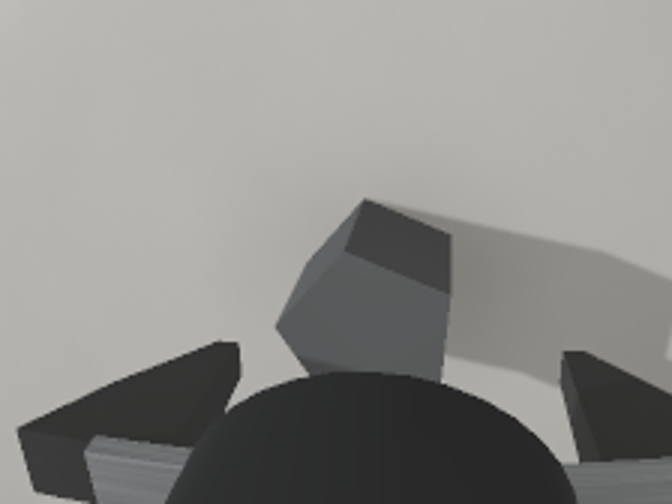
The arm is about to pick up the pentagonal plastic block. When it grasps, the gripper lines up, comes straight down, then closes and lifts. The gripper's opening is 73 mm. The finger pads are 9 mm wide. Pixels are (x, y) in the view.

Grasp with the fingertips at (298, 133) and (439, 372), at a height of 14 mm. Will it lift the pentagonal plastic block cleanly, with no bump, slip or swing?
Yes.
